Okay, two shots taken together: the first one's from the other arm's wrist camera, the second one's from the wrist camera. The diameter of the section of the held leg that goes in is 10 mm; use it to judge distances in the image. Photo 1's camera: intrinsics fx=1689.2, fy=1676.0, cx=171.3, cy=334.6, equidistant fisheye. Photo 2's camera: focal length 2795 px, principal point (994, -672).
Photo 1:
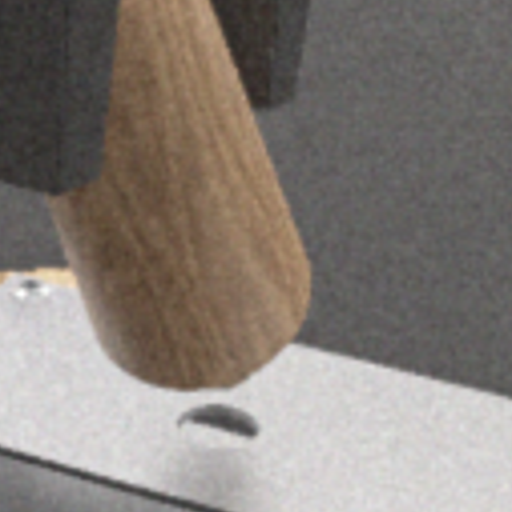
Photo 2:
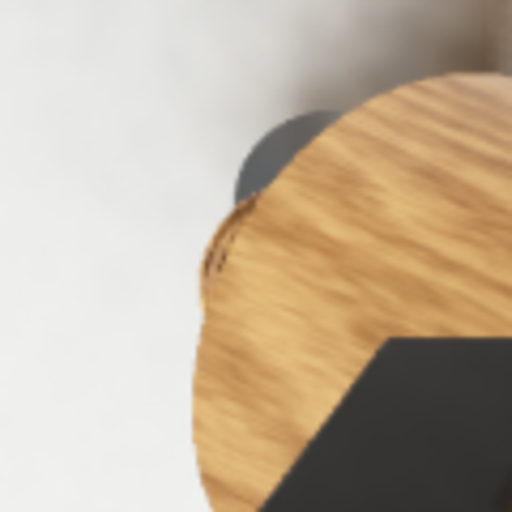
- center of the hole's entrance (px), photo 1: (218, 426)
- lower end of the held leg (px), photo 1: (223, 359)
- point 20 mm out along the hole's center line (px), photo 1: (228, 298)
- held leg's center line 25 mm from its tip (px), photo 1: (188, 264)
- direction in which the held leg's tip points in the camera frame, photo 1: [0.19, 0.48, 0.86]
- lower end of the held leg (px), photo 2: (271, 269)
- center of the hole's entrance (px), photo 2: (325, 201)
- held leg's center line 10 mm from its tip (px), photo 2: (357, 307)
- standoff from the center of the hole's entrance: 9.1 mm
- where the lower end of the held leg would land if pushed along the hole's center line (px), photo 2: (287, 221)
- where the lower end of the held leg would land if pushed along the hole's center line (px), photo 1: (218, 416)
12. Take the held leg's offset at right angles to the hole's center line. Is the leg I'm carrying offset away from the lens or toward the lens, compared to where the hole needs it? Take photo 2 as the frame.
It's offset away from the lens.
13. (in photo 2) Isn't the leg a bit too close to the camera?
No
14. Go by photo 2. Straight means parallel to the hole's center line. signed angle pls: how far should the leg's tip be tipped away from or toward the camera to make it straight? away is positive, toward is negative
-13°
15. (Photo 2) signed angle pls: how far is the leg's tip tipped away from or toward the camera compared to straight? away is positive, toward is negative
+13°
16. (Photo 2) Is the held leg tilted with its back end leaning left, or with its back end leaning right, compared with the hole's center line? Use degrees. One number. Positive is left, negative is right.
-32
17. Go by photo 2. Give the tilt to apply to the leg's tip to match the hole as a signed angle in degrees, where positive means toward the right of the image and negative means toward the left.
+32°
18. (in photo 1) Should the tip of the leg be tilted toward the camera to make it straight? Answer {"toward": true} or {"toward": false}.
{"toward": true}
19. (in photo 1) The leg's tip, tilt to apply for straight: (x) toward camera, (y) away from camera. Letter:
x
